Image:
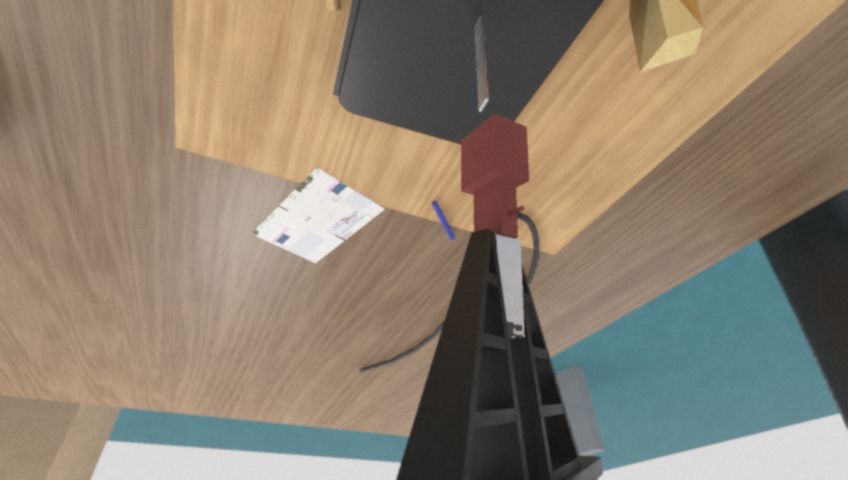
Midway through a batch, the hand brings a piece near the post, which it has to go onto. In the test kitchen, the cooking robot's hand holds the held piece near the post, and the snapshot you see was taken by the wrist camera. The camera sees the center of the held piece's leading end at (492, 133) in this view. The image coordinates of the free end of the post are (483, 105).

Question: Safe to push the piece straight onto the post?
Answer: Not yet. Swing the piece's rear end 2° right and 13° to the near side, pivoting on its leading end. Turn it 10° counterclockwise, as seen from its rear end. Shift the piece 2.4 mm left and 3.5 mm to the far side. Then push it straight on.
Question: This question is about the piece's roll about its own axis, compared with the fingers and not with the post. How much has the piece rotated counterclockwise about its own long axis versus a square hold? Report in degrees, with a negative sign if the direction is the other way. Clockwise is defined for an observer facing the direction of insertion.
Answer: 29
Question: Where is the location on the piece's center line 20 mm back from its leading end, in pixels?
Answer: (494, 192)
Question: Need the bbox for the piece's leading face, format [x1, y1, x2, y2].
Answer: [459, 113, 528, 151]
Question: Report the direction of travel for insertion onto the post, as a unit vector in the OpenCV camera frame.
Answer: [0.03, -0.86, 0.51]
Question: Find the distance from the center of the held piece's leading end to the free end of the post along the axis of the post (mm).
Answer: 17.0
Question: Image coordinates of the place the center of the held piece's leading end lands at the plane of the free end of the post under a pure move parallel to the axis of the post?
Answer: (490, 96)
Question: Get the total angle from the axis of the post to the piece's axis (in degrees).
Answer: 13
